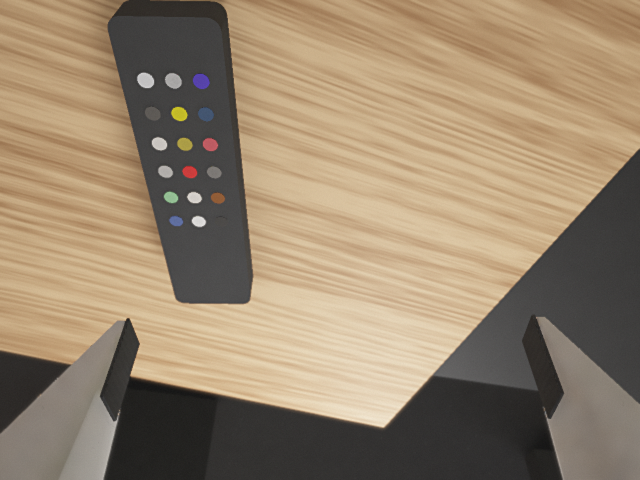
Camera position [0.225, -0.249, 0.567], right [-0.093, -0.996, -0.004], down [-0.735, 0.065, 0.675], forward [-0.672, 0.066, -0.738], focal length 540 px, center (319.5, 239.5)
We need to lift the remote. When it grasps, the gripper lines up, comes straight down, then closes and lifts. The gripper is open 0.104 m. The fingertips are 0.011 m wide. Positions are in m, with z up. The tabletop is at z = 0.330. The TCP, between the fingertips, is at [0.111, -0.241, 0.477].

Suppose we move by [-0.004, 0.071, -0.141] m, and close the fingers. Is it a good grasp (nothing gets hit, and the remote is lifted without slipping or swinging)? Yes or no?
Yes

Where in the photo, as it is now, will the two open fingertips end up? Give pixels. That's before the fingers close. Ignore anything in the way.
[68, 105] and [287, 102]

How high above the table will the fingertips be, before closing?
0.006 m
